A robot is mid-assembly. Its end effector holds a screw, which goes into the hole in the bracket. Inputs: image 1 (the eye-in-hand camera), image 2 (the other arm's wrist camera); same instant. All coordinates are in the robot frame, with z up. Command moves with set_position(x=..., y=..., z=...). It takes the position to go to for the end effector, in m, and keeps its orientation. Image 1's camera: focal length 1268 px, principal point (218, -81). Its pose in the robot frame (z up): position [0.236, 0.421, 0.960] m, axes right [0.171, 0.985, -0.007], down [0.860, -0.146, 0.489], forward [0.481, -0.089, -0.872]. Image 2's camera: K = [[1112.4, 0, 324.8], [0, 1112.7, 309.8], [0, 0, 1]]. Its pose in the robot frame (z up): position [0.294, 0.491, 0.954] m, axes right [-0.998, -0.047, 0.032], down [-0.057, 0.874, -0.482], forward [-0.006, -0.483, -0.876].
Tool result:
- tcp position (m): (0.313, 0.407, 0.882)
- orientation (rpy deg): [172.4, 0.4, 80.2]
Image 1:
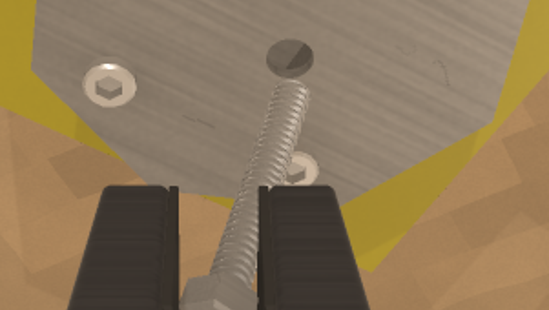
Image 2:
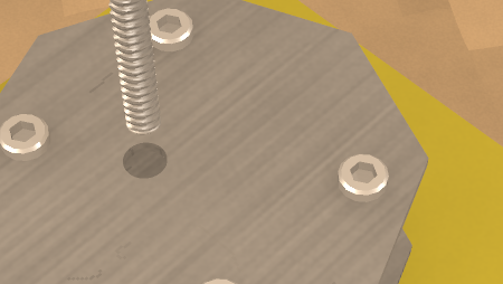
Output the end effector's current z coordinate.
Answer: 0.882 m

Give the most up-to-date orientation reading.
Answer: [172.4, 0.4, 80.2]

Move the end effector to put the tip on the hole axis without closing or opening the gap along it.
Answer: set_position(x=0.314, y=0.407, z=0.882)
